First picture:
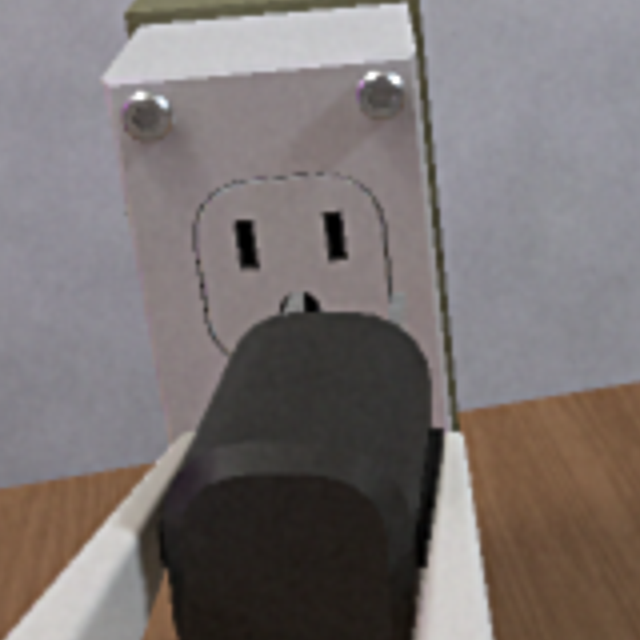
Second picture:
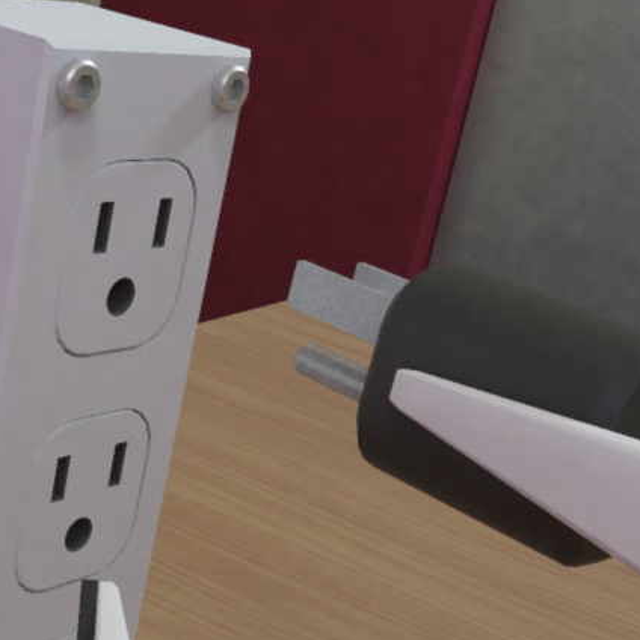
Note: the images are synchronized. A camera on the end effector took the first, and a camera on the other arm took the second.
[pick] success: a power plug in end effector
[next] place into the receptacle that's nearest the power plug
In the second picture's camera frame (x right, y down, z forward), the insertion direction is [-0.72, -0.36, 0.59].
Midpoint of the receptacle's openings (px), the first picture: [295, 273]
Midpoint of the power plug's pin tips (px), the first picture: [351, 351]
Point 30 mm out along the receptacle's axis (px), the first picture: [286, 360]
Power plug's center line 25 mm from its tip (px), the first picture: [326, 445]
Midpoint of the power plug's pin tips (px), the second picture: [314, 317]
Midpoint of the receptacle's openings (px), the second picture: [127, 259]
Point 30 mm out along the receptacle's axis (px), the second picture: [287, 325]
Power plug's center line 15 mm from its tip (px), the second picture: [396, 354]
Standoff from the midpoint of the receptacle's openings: 2.9 cm
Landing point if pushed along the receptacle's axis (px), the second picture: [163, 256]
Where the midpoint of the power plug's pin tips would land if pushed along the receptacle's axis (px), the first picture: [352, 269]
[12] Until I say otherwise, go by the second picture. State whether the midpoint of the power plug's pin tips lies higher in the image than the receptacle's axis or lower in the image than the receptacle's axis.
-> Higher
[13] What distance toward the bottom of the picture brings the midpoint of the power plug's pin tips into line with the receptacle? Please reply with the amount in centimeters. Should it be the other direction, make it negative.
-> 0.2
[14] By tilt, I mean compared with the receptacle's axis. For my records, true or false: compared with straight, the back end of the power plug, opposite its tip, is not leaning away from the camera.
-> True
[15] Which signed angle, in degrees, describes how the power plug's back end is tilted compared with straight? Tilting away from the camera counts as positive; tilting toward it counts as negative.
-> -6°
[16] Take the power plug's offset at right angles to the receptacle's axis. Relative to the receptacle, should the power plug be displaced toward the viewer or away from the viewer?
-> Toward the viewer
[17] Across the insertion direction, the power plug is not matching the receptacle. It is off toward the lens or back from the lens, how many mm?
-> Back from the lens, 8 mm.
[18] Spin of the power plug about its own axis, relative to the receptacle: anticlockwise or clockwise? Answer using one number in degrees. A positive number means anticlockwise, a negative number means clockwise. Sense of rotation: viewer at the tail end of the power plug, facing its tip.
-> -4
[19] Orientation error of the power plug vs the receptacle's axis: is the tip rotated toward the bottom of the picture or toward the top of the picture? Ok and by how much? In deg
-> 2° up
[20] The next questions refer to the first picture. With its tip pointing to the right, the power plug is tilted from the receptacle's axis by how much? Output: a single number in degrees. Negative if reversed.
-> 6
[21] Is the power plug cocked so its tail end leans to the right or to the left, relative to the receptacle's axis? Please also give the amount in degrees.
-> 6° left
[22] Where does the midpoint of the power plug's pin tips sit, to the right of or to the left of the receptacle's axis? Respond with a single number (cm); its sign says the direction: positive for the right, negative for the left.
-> 0.8
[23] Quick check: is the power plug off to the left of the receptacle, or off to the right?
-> It's off to the right.
